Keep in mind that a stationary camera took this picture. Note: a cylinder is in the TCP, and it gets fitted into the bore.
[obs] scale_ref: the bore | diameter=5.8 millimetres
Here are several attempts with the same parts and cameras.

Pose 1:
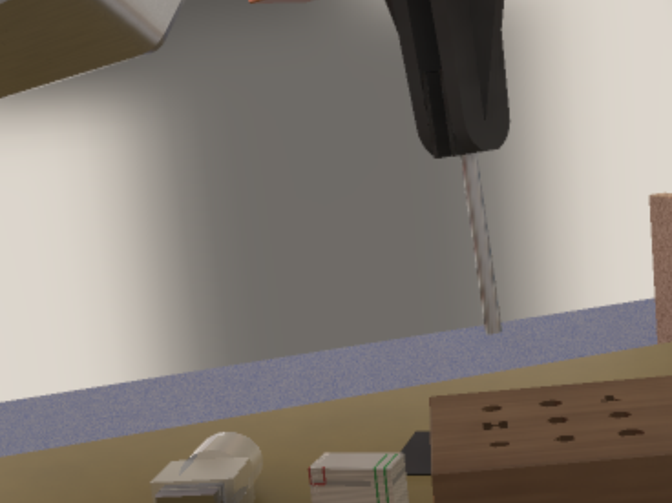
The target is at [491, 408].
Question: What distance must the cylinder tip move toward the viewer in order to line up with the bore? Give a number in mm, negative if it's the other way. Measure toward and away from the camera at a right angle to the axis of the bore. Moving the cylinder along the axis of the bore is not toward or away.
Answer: 4
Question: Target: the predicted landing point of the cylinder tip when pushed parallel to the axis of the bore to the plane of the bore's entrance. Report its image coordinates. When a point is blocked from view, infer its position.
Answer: [500, 404]
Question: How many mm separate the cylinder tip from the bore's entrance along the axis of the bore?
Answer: 21 mm

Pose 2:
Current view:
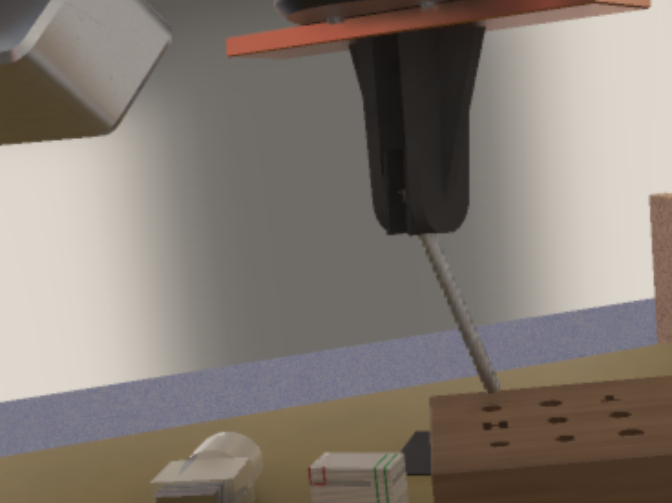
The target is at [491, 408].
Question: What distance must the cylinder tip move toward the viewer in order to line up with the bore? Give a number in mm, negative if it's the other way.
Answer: 10
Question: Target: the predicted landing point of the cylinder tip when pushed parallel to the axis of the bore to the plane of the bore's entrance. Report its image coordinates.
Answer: [494, 399]
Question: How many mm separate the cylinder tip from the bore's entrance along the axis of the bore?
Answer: 3 mm

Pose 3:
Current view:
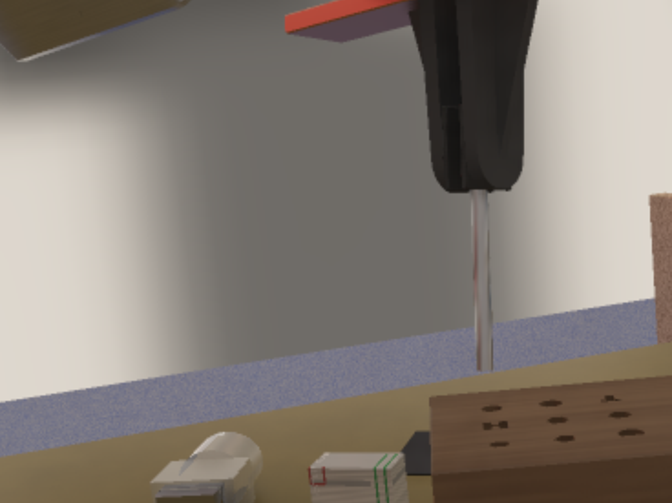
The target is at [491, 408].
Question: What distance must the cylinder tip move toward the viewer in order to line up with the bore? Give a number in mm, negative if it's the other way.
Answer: 1
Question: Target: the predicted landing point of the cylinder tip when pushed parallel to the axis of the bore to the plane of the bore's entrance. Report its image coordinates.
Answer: [488, 408]
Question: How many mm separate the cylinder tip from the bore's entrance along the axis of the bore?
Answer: 11 mm

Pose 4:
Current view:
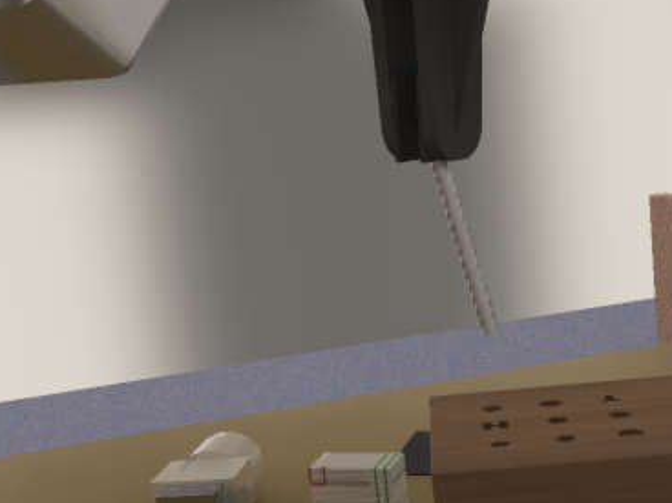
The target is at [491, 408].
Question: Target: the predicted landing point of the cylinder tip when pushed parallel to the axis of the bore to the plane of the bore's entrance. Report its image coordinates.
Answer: [497, 408]
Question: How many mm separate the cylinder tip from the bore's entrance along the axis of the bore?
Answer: 21 mm

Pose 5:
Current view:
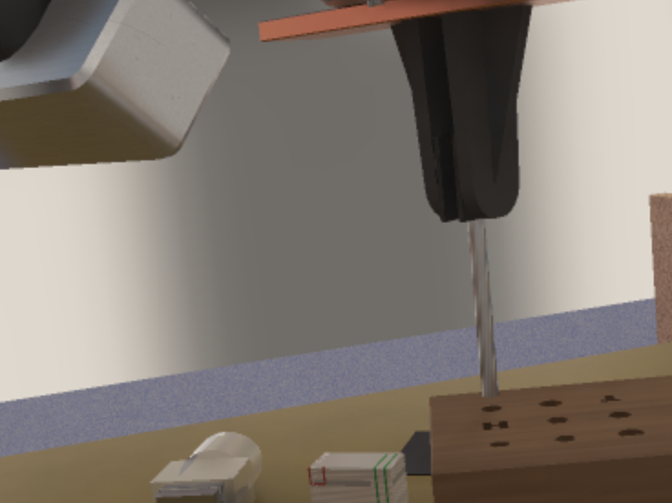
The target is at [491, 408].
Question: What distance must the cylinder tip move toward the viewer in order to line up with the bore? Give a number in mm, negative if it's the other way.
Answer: 0
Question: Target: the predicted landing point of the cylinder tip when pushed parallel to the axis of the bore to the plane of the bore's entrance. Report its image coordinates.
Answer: [491, 408]
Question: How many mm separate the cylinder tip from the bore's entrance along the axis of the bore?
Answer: 4 mm

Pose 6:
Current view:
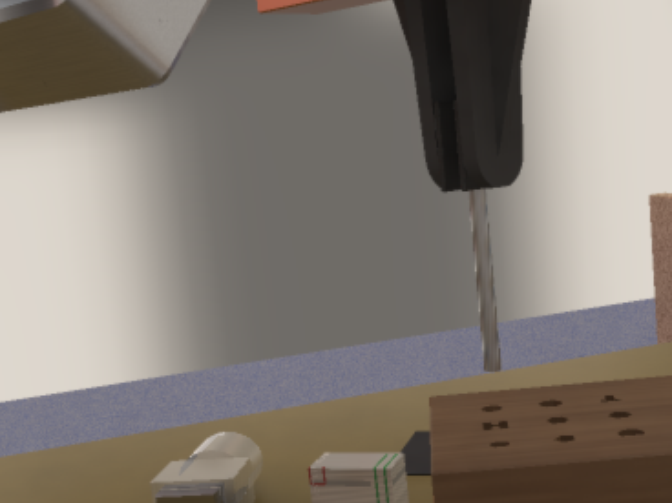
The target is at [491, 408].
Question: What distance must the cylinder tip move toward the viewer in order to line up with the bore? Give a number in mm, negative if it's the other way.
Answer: -5
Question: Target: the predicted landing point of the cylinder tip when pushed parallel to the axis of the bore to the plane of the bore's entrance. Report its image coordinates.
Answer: [496, 413]
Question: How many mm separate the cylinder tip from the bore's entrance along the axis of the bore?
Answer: 12 mm

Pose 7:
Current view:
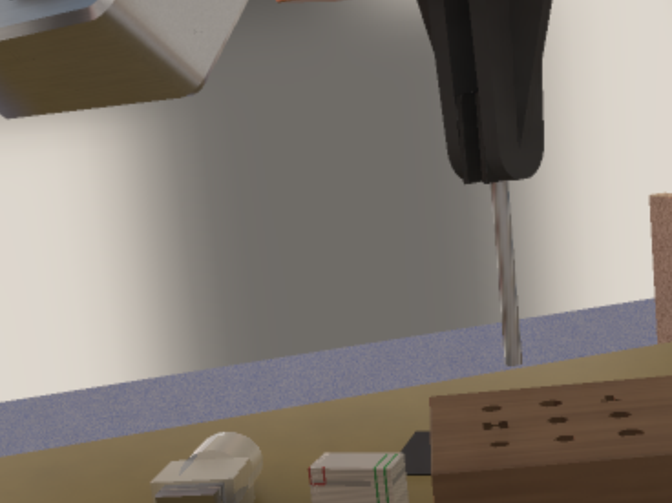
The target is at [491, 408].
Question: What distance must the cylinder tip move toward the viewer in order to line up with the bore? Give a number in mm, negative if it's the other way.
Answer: -7
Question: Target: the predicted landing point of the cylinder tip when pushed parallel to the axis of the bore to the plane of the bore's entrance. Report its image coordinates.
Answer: [517, 413]
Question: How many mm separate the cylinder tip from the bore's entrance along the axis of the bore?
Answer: 14 mm
